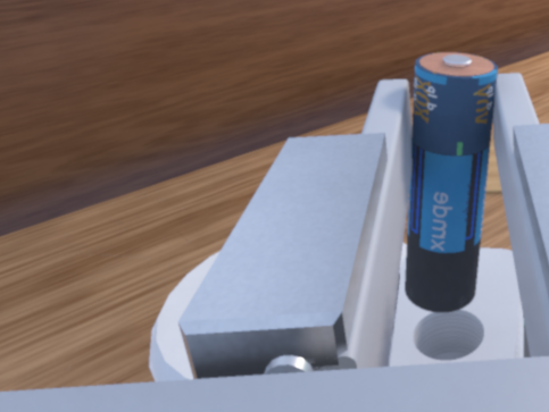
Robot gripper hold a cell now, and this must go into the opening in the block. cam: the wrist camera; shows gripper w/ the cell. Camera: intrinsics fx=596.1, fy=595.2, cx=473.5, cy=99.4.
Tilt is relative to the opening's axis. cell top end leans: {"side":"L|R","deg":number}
{"side":"R","deg":7}
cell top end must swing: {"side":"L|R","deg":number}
{"side":"L","deg":7}
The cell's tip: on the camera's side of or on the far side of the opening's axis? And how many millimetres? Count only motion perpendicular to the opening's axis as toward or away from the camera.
Camera's side, 4.2 mm
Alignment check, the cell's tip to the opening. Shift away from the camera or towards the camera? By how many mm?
Away, 4.2 mm
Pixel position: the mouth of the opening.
(448, 333)
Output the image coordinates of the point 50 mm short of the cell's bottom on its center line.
(451, 135)
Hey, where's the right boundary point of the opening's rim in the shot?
(484, 329)
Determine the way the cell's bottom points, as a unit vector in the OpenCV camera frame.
[-0.08, 0.93, 0.35]
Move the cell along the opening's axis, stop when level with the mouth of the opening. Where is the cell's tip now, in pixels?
(444, 343)
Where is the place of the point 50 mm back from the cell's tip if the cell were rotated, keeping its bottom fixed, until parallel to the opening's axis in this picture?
(428, 134)
